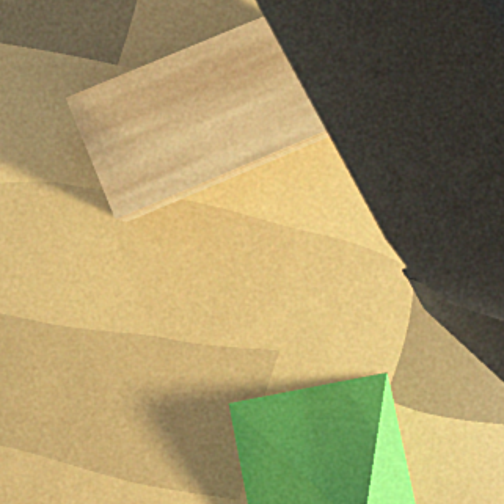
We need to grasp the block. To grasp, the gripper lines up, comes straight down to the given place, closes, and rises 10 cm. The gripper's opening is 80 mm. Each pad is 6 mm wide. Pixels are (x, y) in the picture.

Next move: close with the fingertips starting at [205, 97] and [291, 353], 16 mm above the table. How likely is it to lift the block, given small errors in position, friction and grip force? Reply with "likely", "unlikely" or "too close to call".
unlikely
